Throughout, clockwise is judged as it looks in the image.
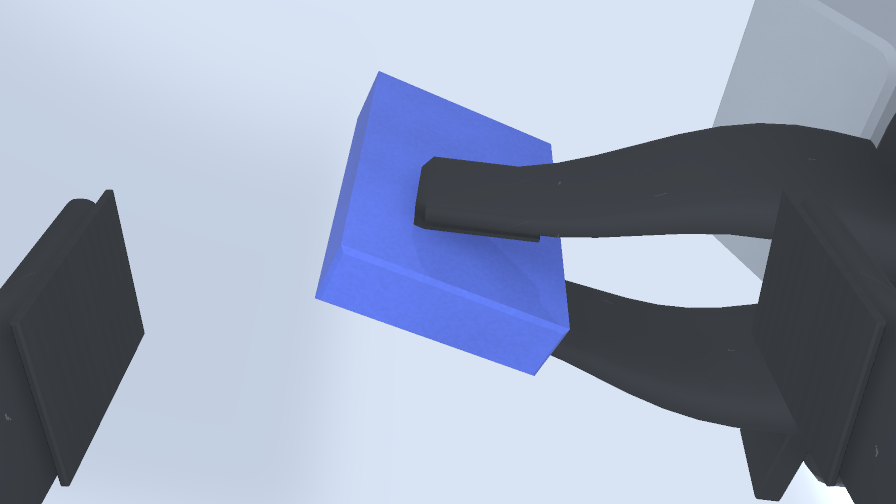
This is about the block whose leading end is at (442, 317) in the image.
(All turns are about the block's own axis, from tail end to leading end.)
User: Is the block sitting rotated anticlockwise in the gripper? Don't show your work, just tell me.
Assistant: no

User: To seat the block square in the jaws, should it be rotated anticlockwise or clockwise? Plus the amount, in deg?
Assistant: anticlockwise, 19 degrees

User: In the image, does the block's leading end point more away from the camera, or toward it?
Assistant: toward
